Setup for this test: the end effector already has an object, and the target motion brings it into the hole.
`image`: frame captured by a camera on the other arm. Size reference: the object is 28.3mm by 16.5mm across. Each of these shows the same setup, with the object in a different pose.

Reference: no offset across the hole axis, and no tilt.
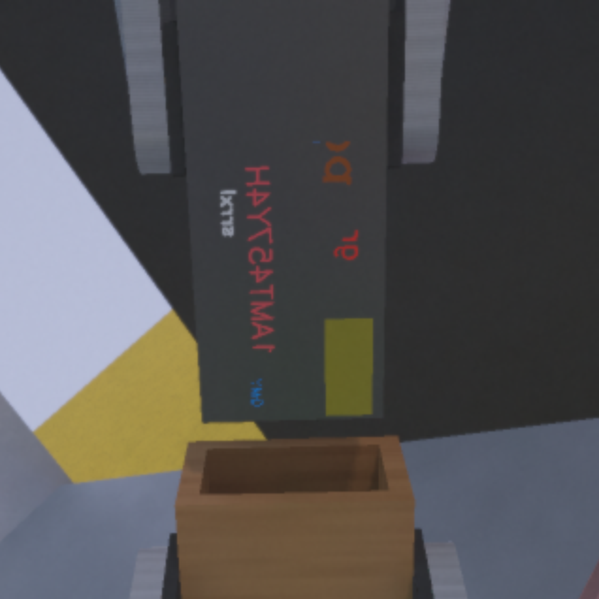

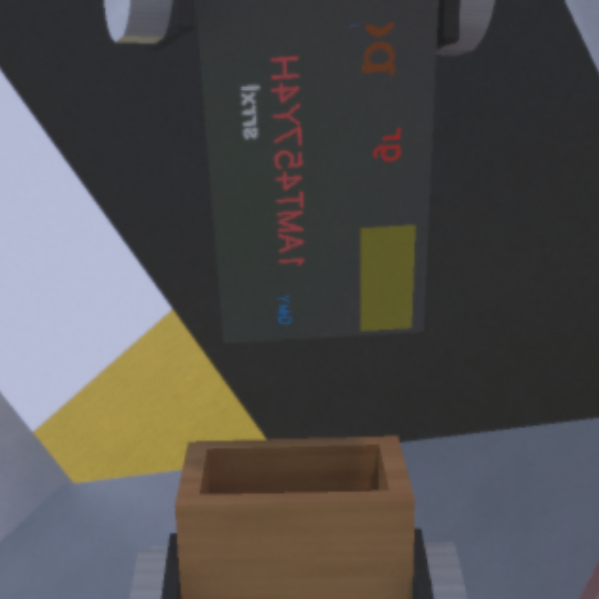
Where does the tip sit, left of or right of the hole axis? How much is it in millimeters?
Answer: 4.5 mm right

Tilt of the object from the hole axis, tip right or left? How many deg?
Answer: 1 degree right
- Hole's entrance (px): (293, 468)

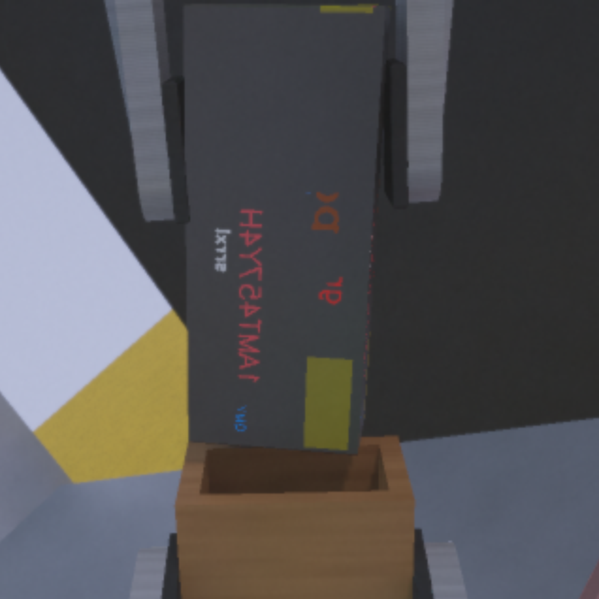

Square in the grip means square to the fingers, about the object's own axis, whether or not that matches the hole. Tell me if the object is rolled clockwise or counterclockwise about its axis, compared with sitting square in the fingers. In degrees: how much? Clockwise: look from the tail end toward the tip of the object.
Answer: 8 degrees clockwise

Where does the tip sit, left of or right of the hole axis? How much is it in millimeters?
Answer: 2.3 mm left

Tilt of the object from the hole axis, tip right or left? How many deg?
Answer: 3 degrees left
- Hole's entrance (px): (293, 468)

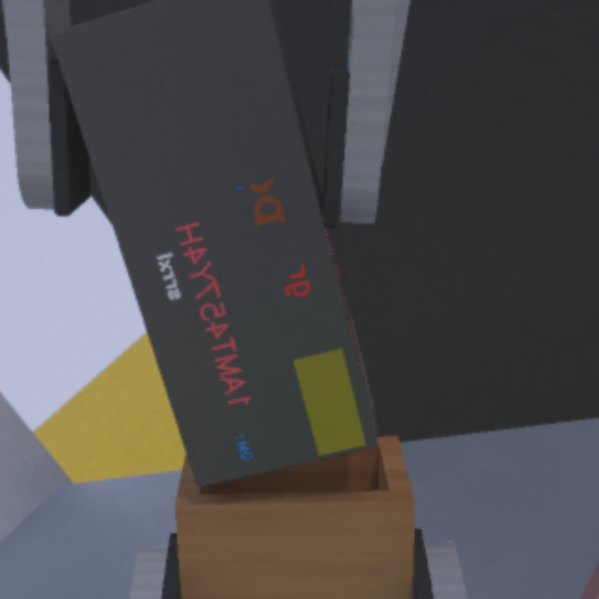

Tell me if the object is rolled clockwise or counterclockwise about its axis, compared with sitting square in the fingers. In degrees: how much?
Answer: 0 degrees

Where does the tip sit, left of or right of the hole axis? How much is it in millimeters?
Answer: 0.7 mm left

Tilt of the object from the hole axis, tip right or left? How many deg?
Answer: 13 degrees right
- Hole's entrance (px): (293, 468)

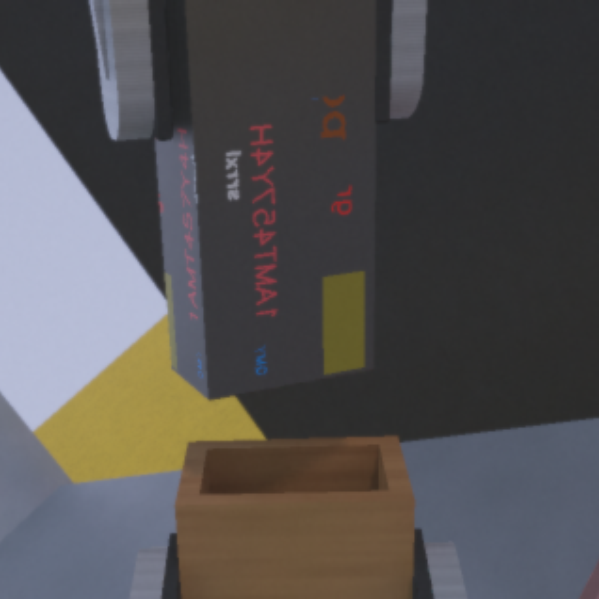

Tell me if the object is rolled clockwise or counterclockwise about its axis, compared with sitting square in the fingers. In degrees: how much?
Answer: 7 degrees counterclockwise

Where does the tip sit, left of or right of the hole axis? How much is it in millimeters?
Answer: 3.1 mm left

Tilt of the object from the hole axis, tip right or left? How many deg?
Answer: 0 degrees
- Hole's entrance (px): (293, 468)

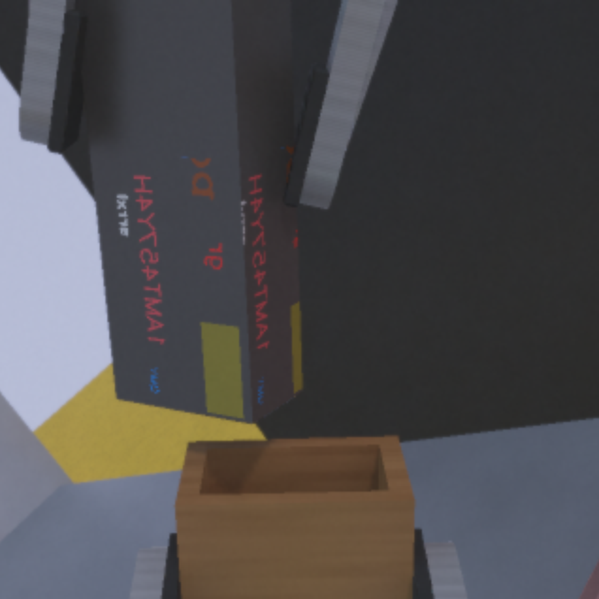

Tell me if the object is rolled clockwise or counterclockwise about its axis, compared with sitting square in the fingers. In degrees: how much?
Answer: 30 degrees clockwise

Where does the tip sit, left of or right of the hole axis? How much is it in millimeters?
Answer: 13.9 mm left

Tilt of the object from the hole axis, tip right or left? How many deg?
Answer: 1 degree right
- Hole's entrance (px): (293, 468)

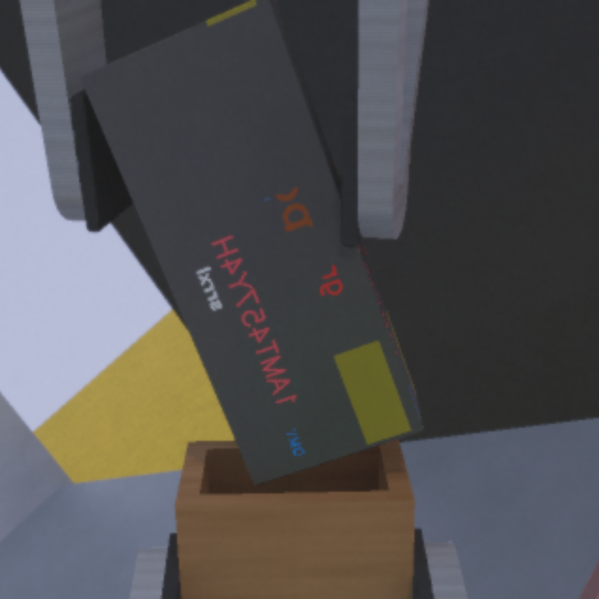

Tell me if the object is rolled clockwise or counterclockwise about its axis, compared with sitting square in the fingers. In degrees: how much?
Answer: 13 degrees counterclockwise

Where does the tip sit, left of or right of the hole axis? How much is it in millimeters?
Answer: 7.5 mm right

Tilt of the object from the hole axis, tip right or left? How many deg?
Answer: 20 degrees right
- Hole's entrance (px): (293, 468)

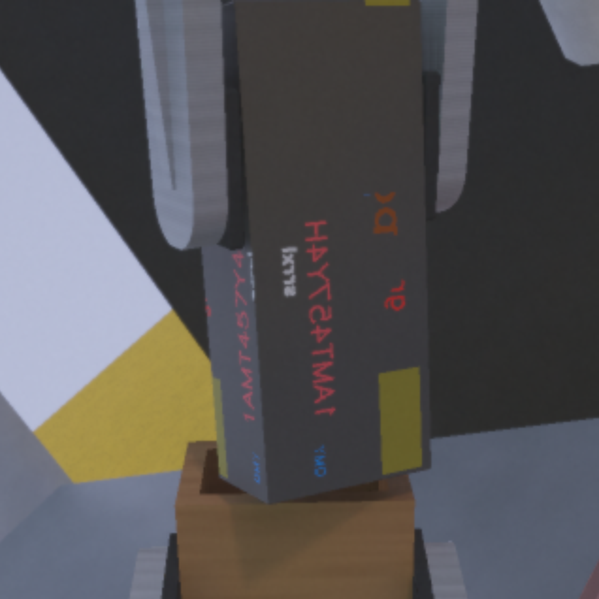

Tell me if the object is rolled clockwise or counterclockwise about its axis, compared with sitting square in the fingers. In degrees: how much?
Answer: 0 degrees

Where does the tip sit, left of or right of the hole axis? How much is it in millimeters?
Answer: 5.0 mm right

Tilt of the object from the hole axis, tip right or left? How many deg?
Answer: 2 degrees right
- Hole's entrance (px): (293, 468)
